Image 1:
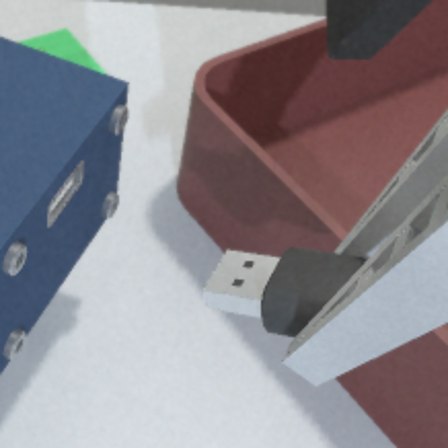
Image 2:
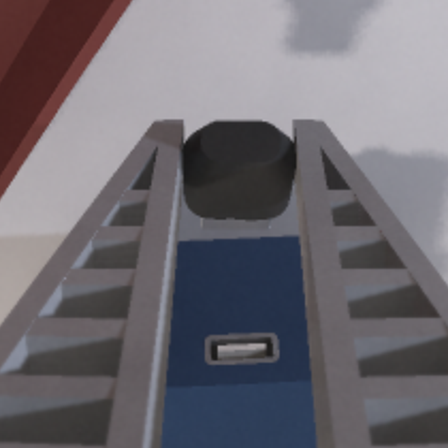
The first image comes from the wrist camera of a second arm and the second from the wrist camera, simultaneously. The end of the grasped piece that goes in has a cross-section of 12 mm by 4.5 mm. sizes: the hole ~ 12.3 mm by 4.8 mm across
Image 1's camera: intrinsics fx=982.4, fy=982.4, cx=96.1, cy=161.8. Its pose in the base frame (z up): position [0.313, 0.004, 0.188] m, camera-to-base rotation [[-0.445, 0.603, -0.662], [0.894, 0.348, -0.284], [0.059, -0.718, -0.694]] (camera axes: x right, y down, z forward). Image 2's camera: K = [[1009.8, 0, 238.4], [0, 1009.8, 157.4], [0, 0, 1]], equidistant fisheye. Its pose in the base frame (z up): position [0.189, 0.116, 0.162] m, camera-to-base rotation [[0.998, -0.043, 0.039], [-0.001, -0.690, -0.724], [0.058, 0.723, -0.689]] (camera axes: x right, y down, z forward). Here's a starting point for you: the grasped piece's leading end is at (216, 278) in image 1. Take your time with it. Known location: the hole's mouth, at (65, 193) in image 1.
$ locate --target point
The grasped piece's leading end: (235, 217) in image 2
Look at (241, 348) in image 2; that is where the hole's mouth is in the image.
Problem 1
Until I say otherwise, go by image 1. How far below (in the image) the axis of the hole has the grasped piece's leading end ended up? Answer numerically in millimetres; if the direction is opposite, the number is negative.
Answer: +4.0
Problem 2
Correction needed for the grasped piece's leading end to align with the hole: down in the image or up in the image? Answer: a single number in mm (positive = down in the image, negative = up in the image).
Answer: -4.0
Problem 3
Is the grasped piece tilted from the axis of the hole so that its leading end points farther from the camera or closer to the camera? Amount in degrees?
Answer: Farther, 15 deg
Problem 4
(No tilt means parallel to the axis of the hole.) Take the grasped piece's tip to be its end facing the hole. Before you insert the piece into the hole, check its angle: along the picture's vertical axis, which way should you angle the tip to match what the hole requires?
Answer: Up
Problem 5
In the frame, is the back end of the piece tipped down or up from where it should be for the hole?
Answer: up
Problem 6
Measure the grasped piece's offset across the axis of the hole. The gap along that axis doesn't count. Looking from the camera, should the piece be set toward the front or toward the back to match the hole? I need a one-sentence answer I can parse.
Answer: It should be set toward the front.
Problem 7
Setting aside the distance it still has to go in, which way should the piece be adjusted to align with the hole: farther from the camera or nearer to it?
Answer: Nearer
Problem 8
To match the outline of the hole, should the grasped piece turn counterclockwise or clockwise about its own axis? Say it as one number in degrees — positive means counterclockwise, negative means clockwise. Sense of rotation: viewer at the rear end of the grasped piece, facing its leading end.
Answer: +3
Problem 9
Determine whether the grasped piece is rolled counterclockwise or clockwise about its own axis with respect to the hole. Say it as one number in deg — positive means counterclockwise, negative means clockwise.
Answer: -3
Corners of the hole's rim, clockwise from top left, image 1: (81, 164), (79, 182), (49, 223), (50, 205)
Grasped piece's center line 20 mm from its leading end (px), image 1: (320, 296)
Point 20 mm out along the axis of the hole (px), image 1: (161, 232)
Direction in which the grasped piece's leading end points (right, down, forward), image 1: [-0.86, -0.10, 0.51]
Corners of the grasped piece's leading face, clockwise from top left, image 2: (201, 205), (268, 206), (269, 230), (200, 229)
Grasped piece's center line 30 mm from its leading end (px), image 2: (240, 146)
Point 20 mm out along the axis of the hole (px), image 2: (241, 289)
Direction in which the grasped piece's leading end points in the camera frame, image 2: [-0.03, 0.41, 0.91]
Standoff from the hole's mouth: 31.7 mm
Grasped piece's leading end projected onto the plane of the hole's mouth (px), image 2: (235, 319)
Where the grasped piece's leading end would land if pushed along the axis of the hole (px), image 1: (66, 216)
